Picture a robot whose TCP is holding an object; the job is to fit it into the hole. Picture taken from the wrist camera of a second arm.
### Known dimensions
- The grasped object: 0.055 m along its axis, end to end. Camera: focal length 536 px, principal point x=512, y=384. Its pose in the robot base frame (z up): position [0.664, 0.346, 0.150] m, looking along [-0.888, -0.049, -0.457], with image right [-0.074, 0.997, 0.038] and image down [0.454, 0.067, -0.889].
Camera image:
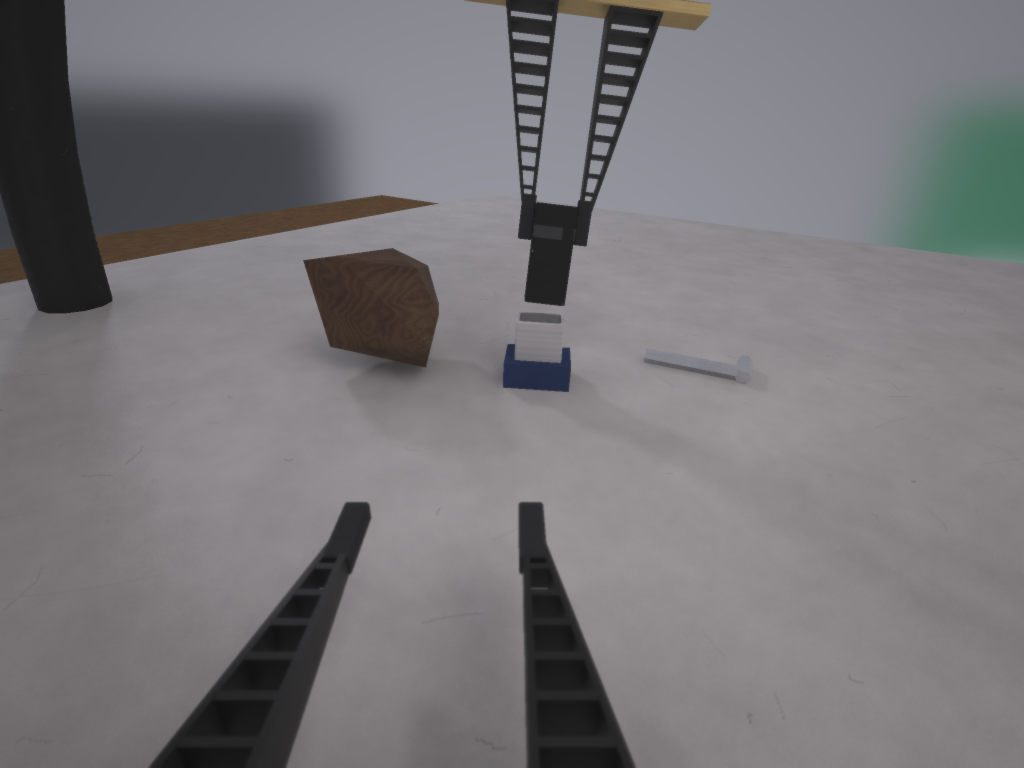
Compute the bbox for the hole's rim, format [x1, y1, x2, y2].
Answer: [519, 312, 561, 323]
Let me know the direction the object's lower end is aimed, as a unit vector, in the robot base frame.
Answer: [0.17, -0.06, -0.98]
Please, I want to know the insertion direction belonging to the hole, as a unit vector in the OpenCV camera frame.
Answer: [-0.04, 0.89, 0.46]
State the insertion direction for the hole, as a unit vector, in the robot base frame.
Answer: [0.00, 0.00, -1.00]
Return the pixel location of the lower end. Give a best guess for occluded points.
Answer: x=544, y=302
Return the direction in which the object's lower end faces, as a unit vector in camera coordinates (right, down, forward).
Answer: [-0.11, 0.95, 0.30]
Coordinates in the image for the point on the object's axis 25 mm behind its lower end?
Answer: x=549, y=259
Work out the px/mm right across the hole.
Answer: 1.7
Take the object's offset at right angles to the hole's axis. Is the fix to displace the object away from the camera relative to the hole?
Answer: No
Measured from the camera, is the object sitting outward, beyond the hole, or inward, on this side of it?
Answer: Outward
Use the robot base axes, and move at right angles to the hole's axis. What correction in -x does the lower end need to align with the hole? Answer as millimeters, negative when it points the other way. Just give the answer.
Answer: -4.5
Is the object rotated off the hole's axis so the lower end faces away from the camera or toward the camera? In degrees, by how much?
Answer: 10° toward
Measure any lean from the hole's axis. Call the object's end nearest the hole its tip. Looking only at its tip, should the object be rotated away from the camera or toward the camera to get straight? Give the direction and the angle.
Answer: Away from the camera, 10°
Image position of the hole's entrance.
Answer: x=540, y=317
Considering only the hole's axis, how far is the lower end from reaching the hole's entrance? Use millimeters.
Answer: 8.2 mm
